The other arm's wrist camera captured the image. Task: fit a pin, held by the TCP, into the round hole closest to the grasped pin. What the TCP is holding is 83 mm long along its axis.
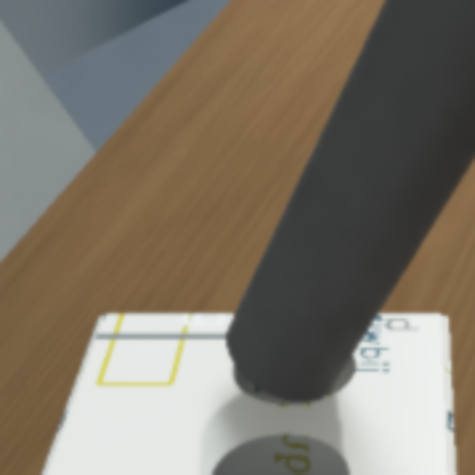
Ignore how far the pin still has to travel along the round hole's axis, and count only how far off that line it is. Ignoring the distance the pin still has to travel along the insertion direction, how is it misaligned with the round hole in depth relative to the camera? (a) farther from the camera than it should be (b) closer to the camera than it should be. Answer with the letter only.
b

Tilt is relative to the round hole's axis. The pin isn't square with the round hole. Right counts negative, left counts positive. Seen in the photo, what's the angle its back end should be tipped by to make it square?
25.8°

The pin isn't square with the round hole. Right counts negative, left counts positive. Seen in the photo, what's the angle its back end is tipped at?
-25.8°

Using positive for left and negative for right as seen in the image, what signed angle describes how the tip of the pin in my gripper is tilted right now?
25.8°

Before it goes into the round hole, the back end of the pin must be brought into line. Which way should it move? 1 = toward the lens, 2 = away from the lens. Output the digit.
2

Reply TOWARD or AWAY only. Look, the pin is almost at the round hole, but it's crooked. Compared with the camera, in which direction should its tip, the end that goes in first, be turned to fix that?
TOWARD

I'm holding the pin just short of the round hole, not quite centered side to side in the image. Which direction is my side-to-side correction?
Rightward.
